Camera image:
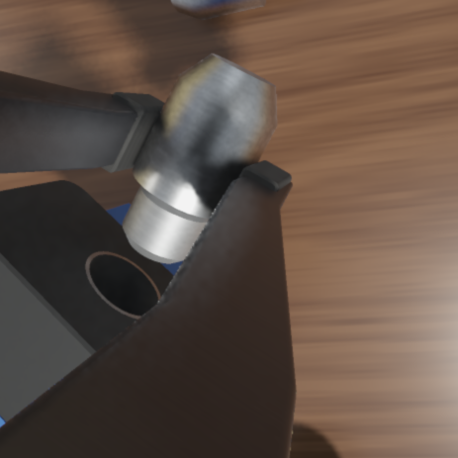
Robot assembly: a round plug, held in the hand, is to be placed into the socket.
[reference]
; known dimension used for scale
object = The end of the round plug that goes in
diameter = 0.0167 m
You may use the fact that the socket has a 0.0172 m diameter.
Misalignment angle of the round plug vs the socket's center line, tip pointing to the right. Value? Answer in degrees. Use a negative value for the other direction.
12

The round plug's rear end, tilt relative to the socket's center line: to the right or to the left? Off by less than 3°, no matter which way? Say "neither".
left

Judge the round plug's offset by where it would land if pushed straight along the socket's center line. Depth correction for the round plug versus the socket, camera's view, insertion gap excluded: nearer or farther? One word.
nearer

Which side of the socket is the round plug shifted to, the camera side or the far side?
The far side, 4 mm.

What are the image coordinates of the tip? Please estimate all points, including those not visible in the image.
(153, 247)

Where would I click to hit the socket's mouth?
(124, 284)

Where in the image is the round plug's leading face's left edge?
(129, 234)

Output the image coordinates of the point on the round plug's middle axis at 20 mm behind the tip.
(195, 166)

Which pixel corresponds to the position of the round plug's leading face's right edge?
(177, 260)

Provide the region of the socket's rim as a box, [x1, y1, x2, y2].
[89, 254, 158, 316]

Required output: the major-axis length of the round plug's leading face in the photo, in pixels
54 px

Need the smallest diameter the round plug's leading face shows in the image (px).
23 px

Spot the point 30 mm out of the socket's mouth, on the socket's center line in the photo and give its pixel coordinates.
(212, 175)

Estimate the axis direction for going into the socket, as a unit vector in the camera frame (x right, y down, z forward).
[-0.62, 0.77, 0.12]

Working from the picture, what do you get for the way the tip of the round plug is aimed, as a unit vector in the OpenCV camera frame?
[-0.46, 0.88, 0.11]

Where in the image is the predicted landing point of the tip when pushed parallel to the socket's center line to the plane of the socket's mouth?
(130, 276)

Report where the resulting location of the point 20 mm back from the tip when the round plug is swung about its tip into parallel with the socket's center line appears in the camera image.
(210, 176)

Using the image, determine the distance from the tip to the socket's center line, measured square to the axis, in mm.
4 mm
